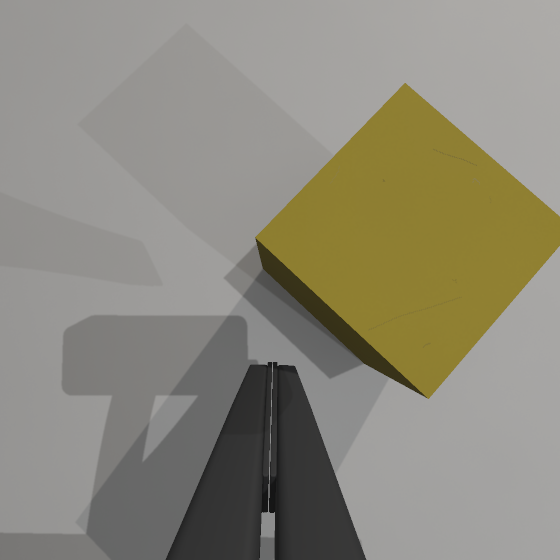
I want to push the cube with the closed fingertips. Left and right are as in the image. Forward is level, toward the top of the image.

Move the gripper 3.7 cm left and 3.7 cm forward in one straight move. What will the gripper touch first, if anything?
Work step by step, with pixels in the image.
Path of the gripper's tip: [272, 378] to [149, 251]
Height above the table: 4.2 cm to 4.2 cm
Nothing is in the way.
Answer: Nothing

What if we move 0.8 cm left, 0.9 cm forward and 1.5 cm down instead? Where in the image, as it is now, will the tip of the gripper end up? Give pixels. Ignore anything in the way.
[247, 343]

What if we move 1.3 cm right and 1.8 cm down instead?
[312, 368]
